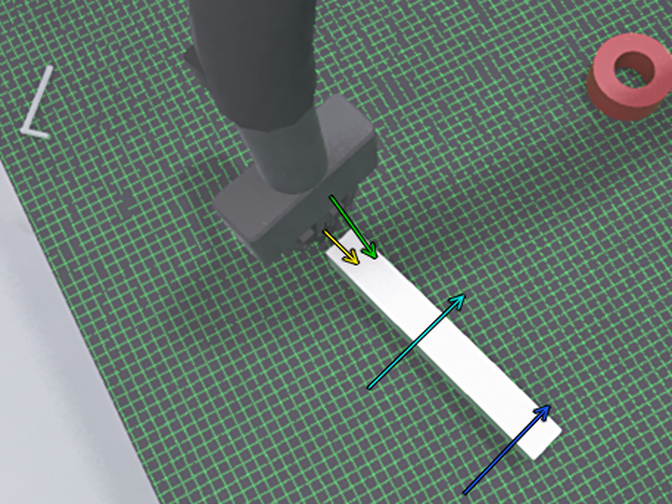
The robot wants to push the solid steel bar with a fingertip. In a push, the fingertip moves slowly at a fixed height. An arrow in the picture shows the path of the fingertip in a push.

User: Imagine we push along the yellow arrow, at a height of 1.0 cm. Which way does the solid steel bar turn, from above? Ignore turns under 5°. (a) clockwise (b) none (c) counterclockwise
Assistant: b
